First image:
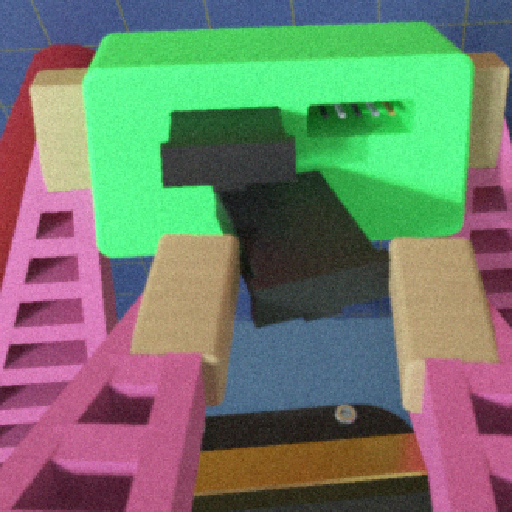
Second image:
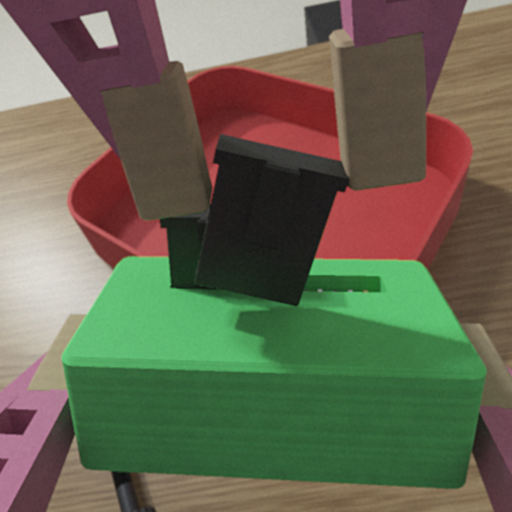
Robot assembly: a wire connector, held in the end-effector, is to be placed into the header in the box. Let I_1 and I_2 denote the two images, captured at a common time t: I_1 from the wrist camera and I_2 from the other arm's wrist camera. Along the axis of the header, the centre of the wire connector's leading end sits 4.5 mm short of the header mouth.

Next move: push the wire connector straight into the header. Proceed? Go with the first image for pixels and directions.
No. Tilt the wire connector's tail end 11° left and 10° towards the camera, pivoting on its leading end. Move the wire connector 16.1 mm right and 3.9 mm towards the camera. Then slide it straight in.
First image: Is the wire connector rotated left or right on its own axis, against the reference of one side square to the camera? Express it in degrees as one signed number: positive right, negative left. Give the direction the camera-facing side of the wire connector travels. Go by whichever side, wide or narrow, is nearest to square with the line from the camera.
25
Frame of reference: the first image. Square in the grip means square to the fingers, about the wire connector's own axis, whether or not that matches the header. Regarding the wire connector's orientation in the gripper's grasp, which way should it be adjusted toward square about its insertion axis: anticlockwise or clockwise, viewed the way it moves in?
Anticlockwise
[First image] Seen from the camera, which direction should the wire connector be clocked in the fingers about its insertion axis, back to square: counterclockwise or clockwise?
counterclockwise
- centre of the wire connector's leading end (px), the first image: (267, 192)
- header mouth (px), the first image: (361, 118)
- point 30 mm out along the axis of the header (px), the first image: (419, 225)
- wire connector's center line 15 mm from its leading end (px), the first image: (305, 258)
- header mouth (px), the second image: (335, 283)
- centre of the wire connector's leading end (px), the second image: (247, 285)
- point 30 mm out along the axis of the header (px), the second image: (345, 102)
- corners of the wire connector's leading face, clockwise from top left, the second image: (198, 264), (297, 286), (298, 308), (193, 285)
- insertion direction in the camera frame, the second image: [0.03, 0.94, 0.34]
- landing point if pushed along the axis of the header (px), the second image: (247, 311)
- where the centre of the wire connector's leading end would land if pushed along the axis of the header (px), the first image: (264, 178)
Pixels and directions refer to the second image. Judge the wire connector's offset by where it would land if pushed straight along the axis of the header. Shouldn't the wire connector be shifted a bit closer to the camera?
No
